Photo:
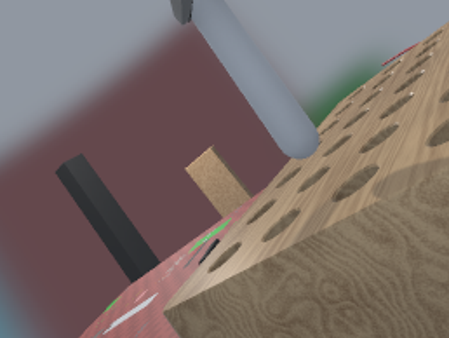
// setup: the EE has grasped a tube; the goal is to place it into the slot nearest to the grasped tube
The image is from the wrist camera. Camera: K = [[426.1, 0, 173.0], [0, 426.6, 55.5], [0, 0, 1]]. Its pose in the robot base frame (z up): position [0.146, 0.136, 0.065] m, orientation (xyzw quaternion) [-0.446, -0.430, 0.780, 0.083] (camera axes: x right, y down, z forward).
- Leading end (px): (310, 155)
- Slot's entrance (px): (354, 182)
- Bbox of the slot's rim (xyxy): [332, 164, 377, 200]
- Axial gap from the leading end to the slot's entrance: 11.5 mm
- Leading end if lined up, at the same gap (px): (324, 147)
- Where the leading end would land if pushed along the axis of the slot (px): (339, 189)
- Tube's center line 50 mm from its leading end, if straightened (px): (197, 26)

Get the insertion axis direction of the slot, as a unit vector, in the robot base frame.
[0.00, 0.00, -1.00]

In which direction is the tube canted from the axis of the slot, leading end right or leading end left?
Left

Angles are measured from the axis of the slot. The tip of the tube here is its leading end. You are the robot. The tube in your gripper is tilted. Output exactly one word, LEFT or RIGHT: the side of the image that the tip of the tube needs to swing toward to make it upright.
RIGHT

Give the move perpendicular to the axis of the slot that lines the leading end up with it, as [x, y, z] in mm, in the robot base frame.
[1.7, 6.2, 0.0]

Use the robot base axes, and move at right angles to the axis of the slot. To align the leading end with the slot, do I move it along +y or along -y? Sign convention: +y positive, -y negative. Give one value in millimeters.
6.2

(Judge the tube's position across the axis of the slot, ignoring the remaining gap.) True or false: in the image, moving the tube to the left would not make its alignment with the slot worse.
False
